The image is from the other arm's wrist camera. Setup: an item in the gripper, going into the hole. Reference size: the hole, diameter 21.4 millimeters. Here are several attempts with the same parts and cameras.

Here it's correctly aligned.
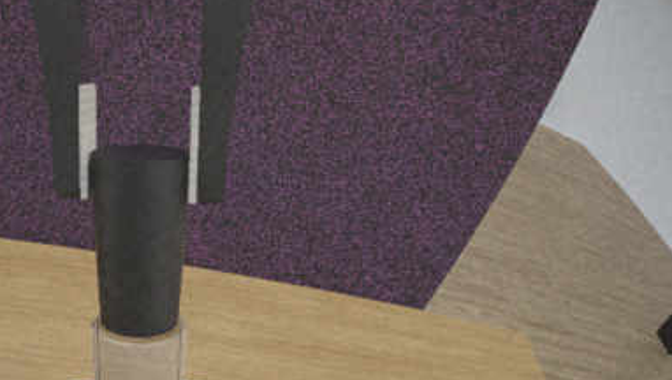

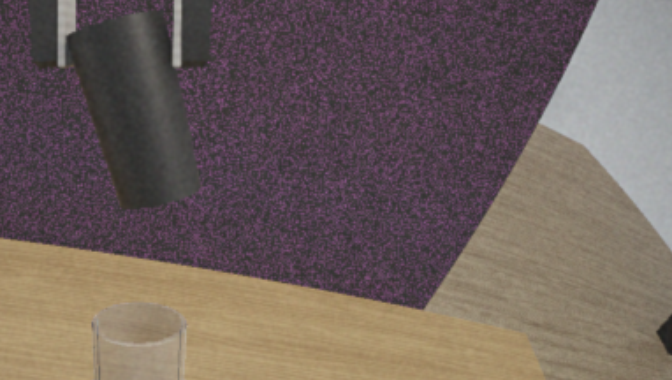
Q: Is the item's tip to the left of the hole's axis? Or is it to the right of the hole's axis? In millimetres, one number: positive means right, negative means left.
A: 4.7
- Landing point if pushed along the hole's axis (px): [157, 314]
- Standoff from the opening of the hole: 31.3 mm

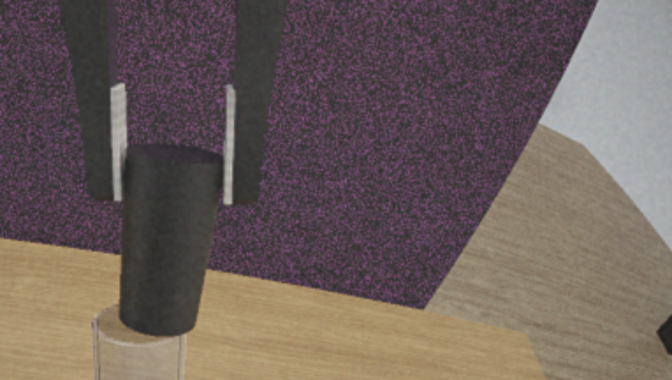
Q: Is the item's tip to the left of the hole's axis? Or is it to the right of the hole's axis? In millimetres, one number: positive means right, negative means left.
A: 4.6
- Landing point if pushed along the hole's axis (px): [157, 320]
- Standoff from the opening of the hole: 0.9 mm

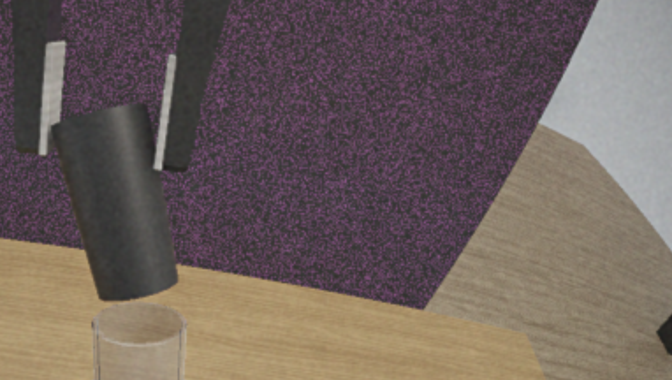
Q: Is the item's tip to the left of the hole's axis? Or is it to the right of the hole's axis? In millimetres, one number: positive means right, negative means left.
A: -0.3
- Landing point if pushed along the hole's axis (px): [138, 326]
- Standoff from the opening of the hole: 10.4 mm

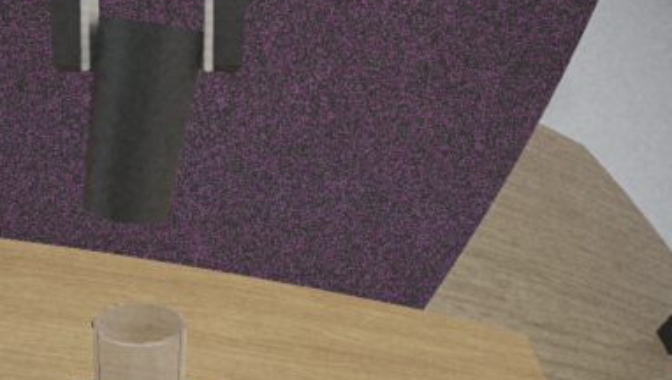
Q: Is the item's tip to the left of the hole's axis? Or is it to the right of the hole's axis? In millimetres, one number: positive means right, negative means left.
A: -3.3
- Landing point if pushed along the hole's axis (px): [125, 325]
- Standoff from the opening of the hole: 29.9 mm

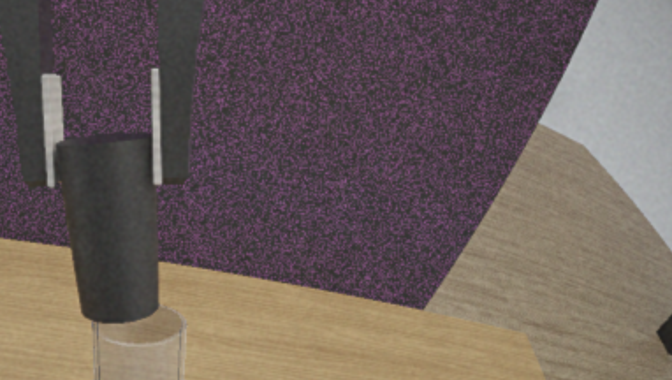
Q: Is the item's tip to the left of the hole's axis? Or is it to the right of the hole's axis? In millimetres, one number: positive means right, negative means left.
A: -4.8
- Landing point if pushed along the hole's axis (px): [120, 320]
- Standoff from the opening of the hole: 3.8 mm

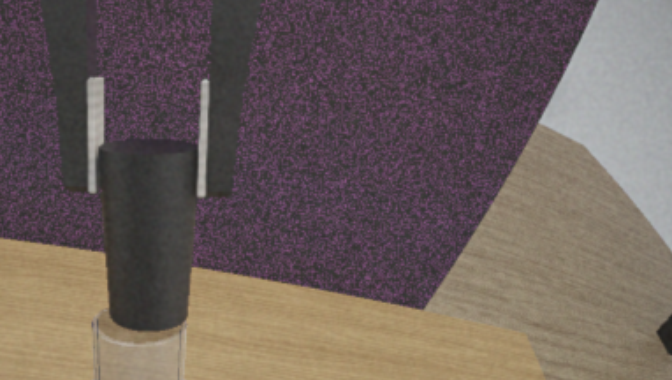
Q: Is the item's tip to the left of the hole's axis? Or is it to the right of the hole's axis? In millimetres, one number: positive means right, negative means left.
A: 2.3
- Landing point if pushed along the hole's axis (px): [148, 321]
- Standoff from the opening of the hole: 2.2 mm

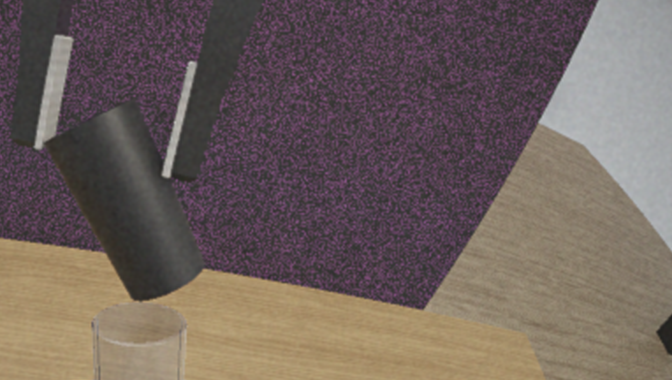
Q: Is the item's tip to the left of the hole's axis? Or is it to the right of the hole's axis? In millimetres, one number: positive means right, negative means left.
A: 6.5
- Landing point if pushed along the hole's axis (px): [165, 324]
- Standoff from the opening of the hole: 12.3 mm
